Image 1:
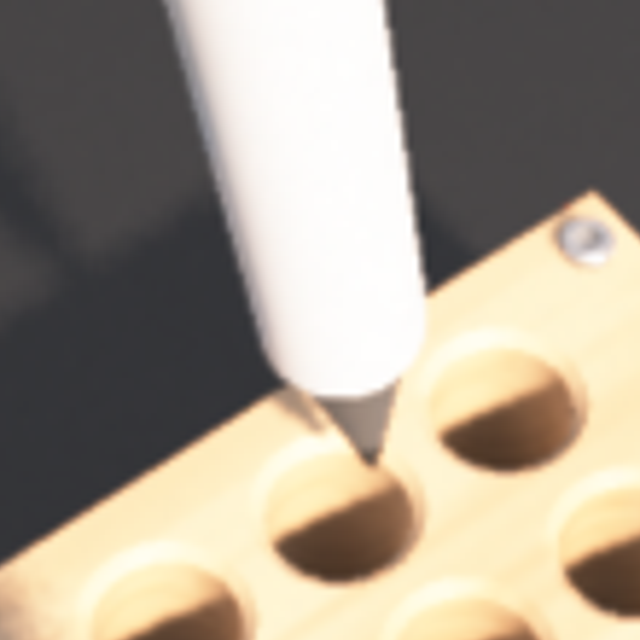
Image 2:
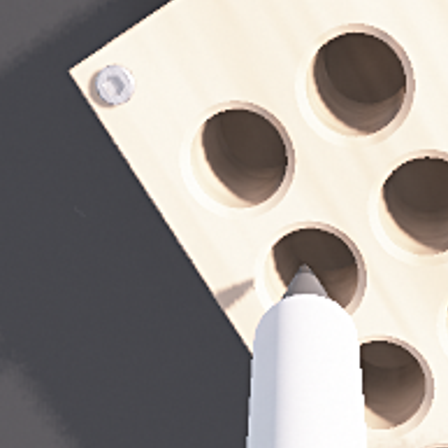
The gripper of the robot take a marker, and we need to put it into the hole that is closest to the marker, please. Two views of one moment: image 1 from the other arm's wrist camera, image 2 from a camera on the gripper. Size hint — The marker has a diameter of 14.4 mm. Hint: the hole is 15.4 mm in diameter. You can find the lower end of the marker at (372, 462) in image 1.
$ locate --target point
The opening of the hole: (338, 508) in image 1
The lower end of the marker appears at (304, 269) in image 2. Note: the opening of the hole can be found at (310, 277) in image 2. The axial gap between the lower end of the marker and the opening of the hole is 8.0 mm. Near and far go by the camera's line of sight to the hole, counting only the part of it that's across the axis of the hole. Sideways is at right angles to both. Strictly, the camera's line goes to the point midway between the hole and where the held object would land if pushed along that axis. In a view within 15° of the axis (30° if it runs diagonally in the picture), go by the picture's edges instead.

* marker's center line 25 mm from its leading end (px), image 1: (345, 337)
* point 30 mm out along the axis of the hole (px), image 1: (335, 331)
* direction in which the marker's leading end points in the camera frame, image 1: [0.08, 0.27, 0.96]
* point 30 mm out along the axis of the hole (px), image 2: (289, 334)
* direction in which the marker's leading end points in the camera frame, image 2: [0.00, -0.51, 0.86]
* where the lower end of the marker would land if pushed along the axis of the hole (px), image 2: (309, 256)
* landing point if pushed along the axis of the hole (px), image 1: (371, 505)
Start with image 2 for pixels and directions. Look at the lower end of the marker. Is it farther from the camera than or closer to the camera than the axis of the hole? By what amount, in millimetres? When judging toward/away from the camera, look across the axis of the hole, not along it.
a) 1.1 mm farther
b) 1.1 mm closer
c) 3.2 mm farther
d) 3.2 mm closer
d
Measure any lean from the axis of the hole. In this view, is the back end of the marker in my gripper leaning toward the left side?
No
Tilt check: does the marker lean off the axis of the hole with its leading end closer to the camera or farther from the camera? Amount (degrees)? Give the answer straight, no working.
3.9° closer
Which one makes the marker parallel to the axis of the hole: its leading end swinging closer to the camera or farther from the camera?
farther
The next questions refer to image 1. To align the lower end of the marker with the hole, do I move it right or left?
left
